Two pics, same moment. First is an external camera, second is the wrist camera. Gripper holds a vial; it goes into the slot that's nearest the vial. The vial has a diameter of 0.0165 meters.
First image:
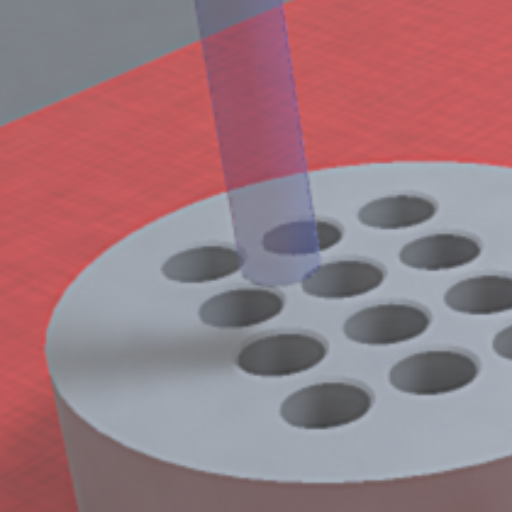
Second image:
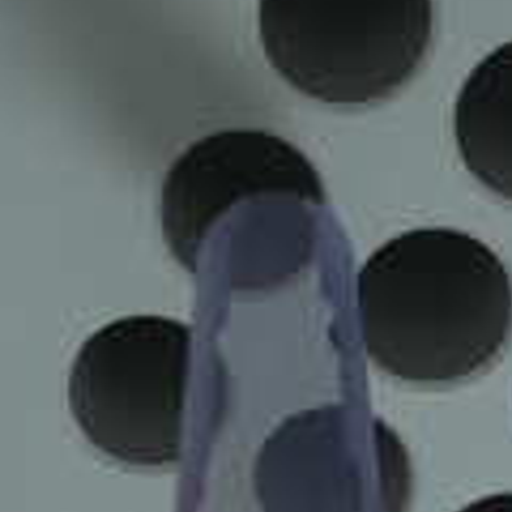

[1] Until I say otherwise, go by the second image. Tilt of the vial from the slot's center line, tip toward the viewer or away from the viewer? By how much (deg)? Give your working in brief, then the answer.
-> Tip at (276, 266)
50 mm back along its center line: (277, 446)
If it were straight, that would be at (278, 458)
The difference has a component of 11.7 px toward the viewer
At about 10.88 px/mm, that's 11.7 / 10.88 = 1.1 mm
Its rear end leans asin(1.1 / 50) = 1° that way, so its tip points away from the viewer
Answer: Away, 1°
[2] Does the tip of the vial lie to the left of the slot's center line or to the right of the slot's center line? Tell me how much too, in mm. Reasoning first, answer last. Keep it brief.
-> Tip at (276, 266), slot at (242, 214)
Gap along the axis ≈ 17.8 mm
Pushed straight in, it lands at (275, 214)
Its miss has a component of 32.9 px to the right
Scale that way ≈ 9.04 px/mm
Offset = 32.9 / 9.04 = 3.6 mm
Answer: Right, 3.6 mm
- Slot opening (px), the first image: (280, 351)
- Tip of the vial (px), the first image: (281, 270)
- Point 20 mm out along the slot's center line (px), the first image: (268, 268)
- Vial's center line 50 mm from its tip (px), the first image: (245, 43)
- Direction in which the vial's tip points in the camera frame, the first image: [0.04, 0.84, 0.53]
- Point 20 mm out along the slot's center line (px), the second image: (241, 274)
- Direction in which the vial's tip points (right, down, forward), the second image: [-0.01, -0.45, 0.89]
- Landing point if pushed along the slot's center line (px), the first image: (292, 344)
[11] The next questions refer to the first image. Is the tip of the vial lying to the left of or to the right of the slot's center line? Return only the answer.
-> Right
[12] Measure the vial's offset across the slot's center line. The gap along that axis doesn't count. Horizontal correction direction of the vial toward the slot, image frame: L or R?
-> L
